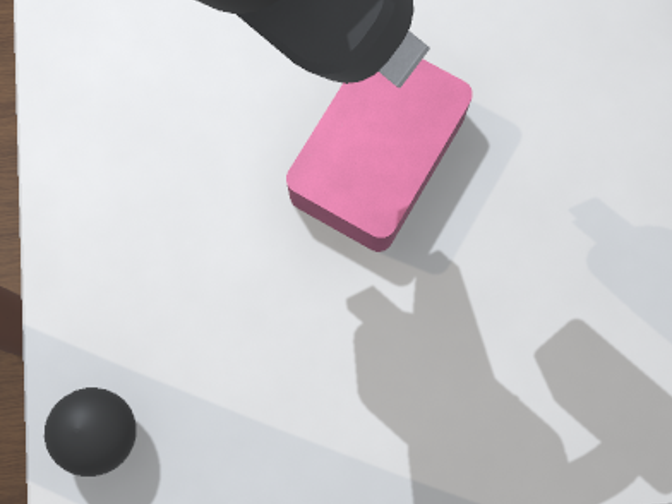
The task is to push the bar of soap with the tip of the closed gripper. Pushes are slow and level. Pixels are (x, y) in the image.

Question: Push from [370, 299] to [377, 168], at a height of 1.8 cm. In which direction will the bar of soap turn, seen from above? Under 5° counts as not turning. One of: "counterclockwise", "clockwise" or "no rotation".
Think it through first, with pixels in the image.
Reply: In the image, it goes mostly up.
The center of mass is at [379, 146].
The push's line passes through the center of mass.
Pushing up, through the center of mass, slides it with almost no turn.
Answer: no rotation
